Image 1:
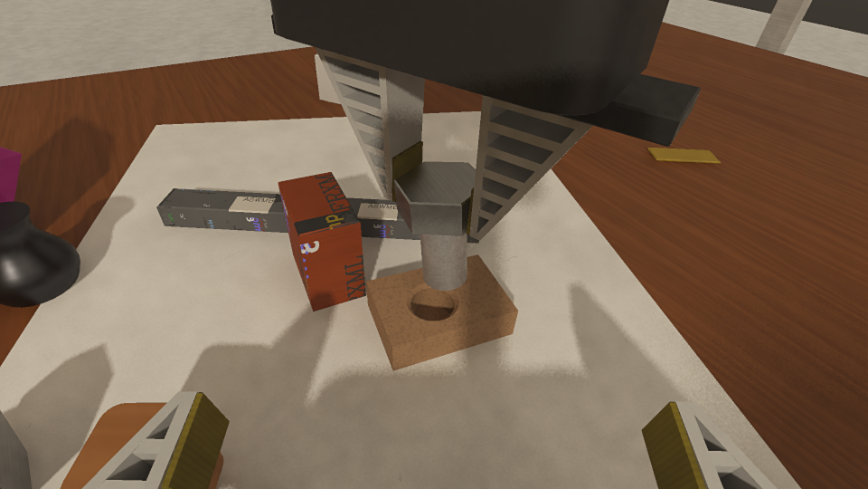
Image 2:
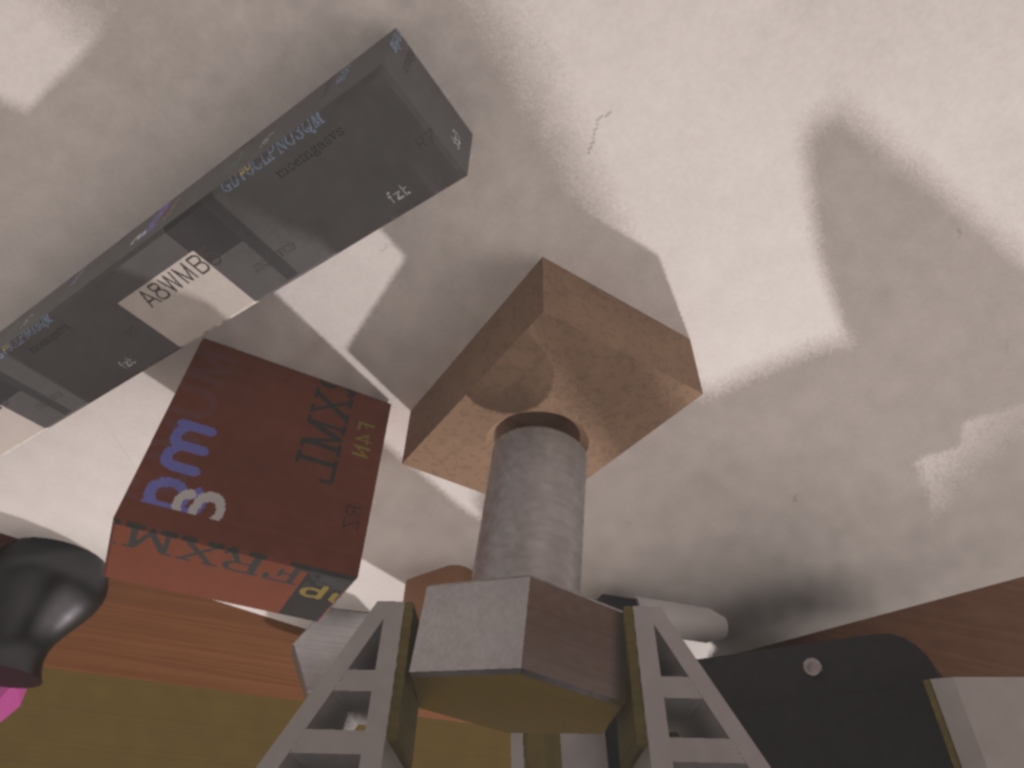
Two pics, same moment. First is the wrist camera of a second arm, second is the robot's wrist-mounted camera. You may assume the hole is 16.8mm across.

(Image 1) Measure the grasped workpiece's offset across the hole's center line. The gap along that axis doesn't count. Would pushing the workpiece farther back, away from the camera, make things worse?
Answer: Yes
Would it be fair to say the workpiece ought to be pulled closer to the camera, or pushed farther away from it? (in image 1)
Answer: pulled
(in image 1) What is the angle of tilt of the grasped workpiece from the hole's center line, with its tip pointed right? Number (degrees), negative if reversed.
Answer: 5
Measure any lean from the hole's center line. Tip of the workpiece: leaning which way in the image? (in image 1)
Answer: Right
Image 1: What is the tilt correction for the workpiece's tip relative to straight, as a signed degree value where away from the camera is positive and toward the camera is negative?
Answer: +2°
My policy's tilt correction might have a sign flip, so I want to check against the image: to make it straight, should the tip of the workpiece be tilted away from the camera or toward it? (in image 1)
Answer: The tip should be tilted away from the camera.
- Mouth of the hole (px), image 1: (432, 300)
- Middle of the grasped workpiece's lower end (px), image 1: (445, 277)
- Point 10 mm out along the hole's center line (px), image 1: (433, 282)
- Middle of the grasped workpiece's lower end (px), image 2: (540, 450)
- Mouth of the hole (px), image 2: (536, 444)
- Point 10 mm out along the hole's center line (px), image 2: (537, 488)
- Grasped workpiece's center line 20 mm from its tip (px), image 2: (528, 555)
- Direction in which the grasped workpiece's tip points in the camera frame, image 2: [0.12, -0.75, 0.65]
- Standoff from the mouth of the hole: 6.8 mm
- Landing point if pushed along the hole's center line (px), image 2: (539, 420)
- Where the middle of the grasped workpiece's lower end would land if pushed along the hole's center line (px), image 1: (444, 290)
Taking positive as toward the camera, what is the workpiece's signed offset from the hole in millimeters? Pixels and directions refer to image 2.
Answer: +7.3 mm
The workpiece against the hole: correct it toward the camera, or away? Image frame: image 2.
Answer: away
